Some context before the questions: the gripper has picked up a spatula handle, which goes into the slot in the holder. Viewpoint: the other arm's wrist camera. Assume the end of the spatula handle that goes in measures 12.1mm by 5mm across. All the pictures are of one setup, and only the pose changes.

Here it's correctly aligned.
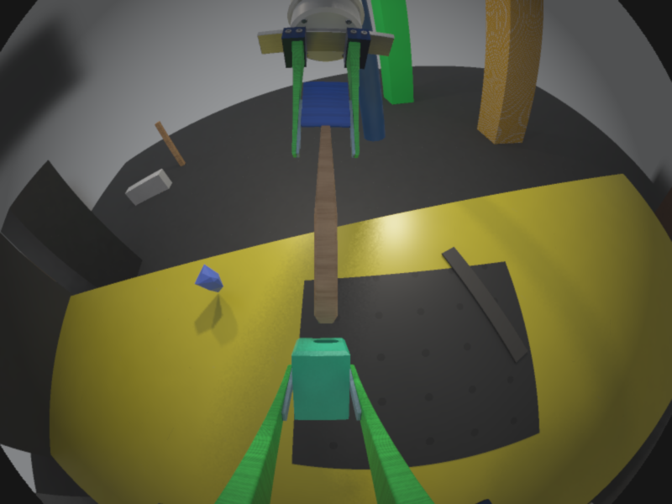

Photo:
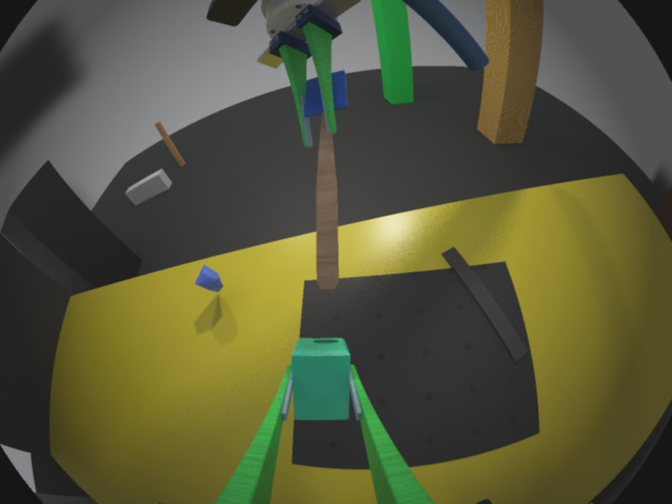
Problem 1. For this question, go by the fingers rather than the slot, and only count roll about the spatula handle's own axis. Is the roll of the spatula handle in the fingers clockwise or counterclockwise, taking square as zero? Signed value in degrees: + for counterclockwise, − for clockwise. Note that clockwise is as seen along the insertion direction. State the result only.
24
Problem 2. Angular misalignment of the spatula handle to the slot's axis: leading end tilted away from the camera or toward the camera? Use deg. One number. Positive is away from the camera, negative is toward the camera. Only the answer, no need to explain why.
-3
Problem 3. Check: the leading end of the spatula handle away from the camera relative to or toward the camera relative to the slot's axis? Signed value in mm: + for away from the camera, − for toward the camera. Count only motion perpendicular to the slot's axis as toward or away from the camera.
1.7

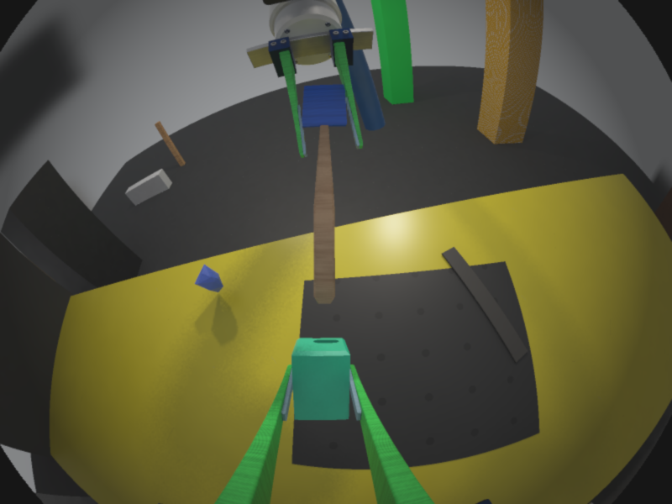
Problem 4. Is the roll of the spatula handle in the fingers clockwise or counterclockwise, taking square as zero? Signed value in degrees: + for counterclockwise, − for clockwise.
2
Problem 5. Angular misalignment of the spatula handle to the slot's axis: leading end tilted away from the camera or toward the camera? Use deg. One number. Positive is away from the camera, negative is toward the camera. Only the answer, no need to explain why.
0
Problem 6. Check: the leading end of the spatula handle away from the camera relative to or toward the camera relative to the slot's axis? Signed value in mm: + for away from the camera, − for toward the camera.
11.9

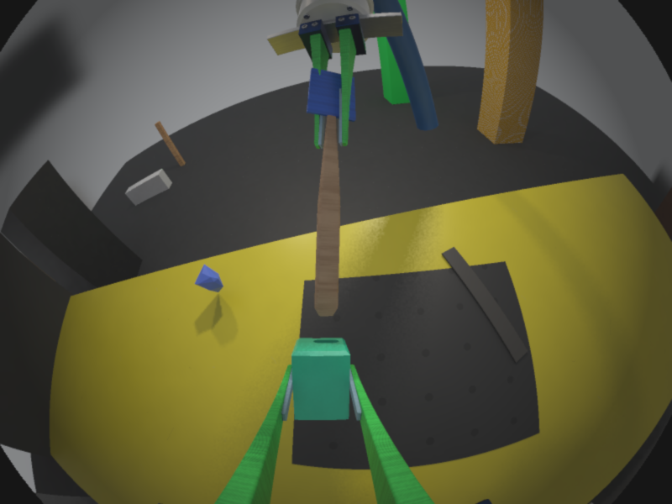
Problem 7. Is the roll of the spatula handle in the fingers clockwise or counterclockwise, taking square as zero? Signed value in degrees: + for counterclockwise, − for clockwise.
32
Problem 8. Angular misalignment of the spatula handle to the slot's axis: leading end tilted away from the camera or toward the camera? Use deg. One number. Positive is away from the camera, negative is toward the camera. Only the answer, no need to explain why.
2
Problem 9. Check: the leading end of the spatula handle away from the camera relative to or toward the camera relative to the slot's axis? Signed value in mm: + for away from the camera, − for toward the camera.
-1.8
